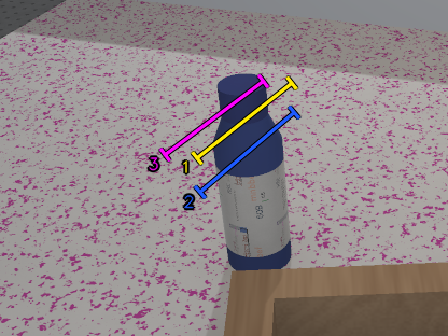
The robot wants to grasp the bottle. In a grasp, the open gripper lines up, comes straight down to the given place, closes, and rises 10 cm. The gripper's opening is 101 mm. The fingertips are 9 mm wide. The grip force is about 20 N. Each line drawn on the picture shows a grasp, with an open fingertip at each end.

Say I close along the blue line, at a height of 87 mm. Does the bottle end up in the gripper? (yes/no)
yes
